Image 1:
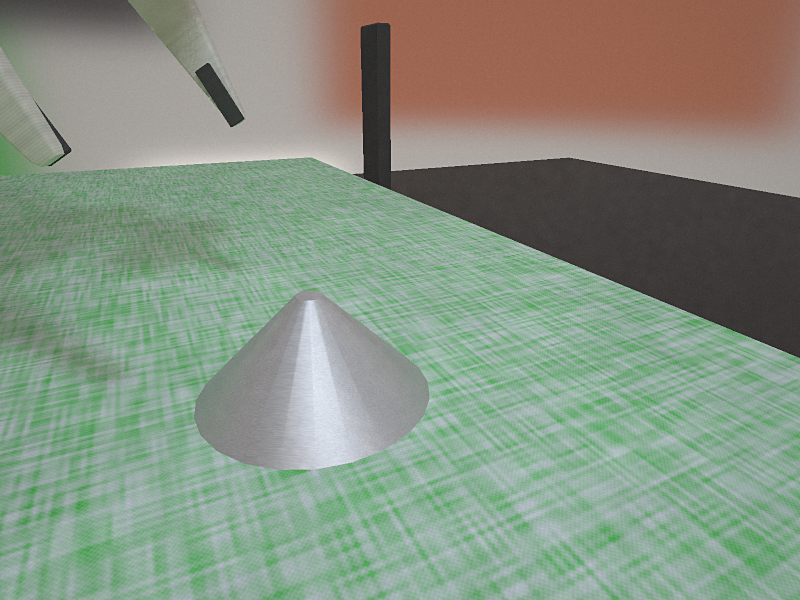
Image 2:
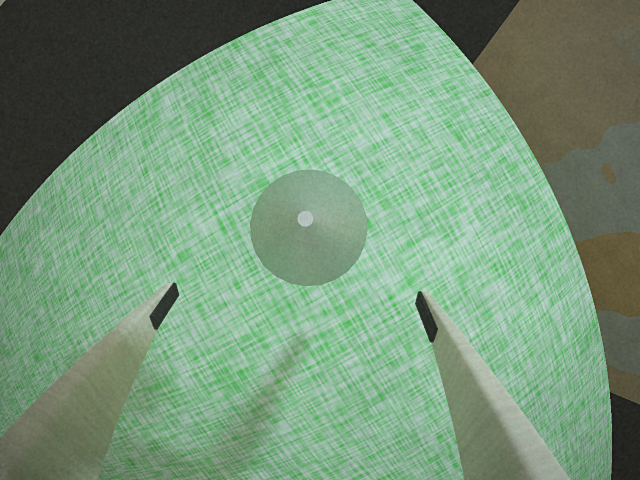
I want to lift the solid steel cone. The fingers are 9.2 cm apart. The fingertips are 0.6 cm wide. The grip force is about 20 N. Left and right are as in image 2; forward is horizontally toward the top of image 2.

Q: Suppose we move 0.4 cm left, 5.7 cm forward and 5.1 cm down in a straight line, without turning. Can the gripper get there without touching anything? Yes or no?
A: Yes
